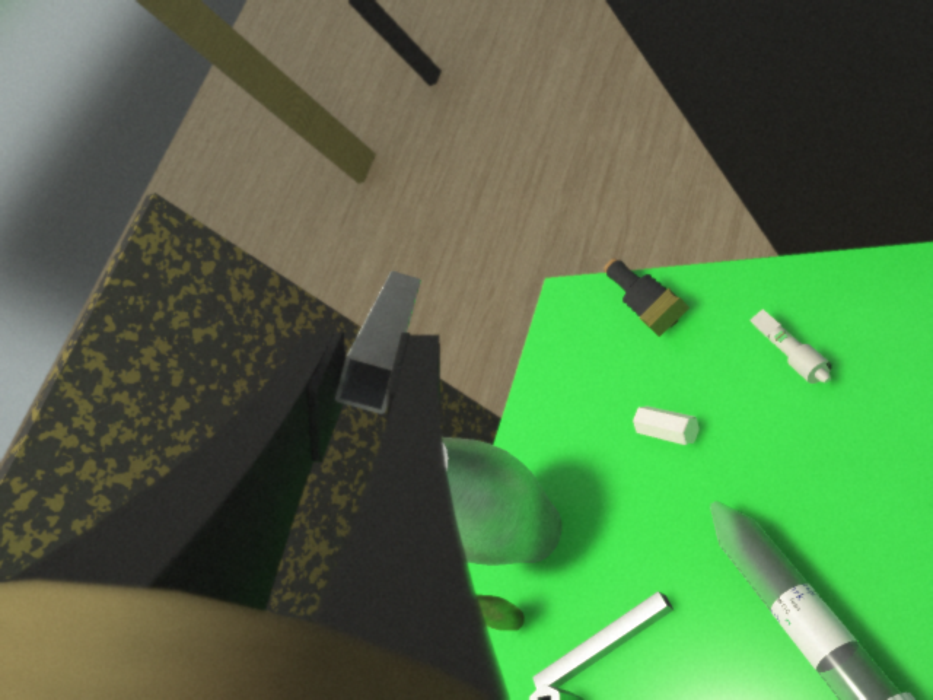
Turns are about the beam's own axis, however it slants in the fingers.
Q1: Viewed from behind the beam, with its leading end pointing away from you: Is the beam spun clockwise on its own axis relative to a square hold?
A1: yes
